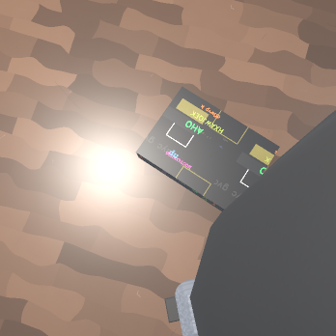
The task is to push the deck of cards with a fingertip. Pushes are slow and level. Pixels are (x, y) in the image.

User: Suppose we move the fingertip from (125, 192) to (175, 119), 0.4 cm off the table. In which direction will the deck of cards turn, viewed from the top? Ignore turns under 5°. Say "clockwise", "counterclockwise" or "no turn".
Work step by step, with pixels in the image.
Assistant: In the image, it goes mostly up.
The center of mass is at (207, 152).
The push's line passes left of the center of mass.
Pushing up, left of the center of mass, turns it clockwise.
Answer: clockwise
